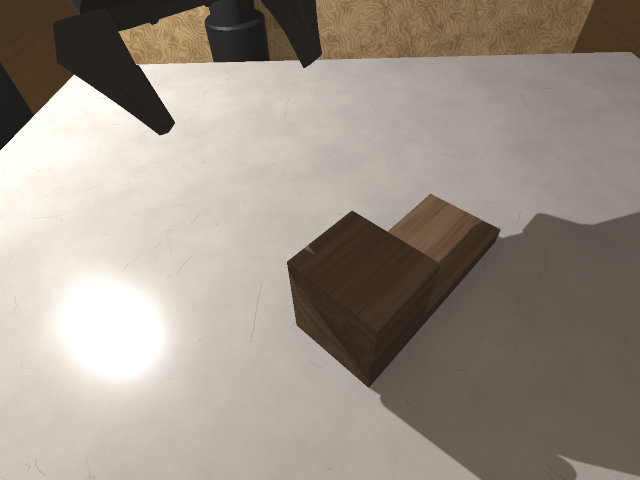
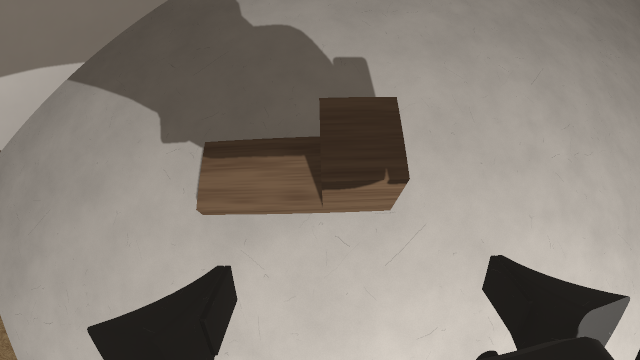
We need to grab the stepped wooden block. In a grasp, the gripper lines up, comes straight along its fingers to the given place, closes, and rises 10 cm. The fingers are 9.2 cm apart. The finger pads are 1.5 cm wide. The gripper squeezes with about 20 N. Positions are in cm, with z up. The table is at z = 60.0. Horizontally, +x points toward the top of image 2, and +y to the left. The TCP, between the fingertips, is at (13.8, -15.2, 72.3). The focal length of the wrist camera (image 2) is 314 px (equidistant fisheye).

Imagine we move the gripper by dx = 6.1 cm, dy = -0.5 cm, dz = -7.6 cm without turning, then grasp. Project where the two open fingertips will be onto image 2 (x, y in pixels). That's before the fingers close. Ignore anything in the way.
(284, 193) and (426, 189)

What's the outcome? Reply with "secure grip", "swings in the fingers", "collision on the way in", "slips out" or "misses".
secure grip

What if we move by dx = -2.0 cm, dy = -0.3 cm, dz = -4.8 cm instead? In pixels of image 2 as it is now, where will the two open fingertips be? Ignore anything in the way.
(267, 328) and (450, 320)

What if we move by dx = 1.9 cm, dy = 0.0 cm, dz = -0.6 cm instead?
(241, 234) and (473, 227)
